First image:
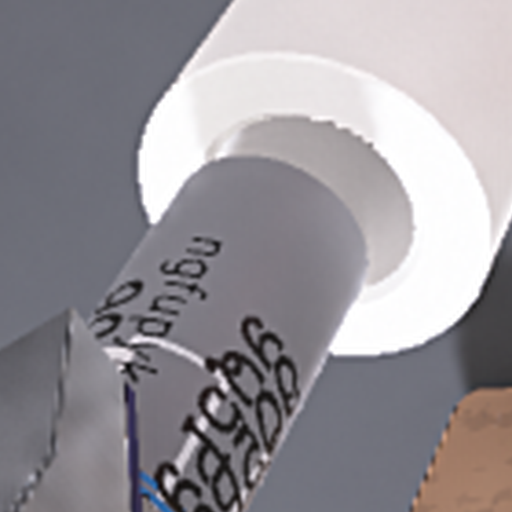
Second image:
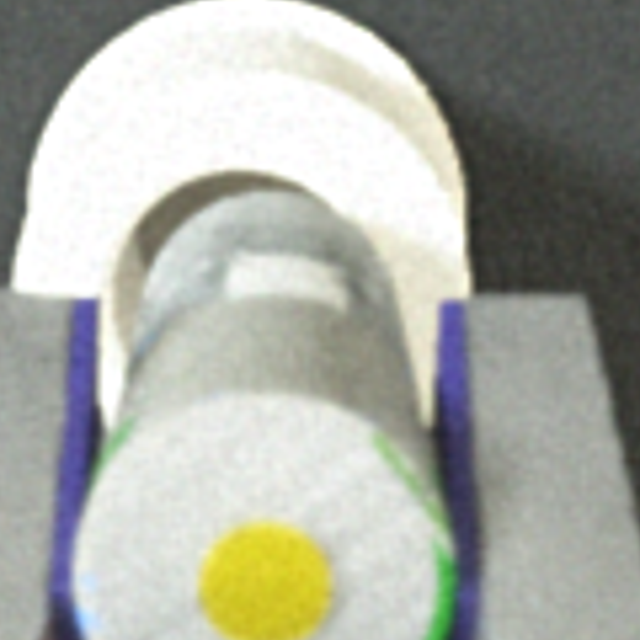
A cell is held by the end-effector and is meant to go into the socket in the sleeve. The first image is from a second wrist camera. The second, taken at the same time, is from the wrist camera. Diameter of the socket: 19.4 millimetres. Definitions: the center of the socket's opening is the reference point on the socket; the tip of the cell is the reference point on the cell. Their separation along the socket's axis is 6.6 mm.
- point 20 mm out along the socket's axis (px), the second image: x=239, y=361
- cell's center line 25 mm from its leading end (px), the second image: x=269, y=397
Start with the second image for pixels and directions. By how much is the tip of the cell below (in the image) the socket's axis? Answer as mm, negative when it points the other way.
-0.1
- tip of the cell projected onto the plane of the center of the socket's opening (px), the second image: x=271, y=301
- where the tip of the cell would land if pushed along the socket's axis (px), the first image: x=295, y=195
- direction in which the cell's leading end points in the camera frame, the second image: [0.01, -0.27, 0.96]
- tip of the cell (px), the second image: x=271, y=319
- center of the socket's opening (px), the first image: x=307, y=213
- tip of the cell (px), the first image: x=269, y=239
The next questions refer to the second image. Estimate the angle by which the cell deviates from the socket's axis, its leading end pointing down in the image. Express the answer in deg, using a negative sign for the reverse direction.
0
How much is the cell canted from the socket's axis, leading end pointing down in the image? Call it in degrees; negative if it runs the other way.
0
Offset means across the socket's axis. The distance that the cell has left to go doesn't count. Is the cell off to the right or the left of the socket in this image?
The right
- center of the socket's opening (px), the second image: x=242, y=302
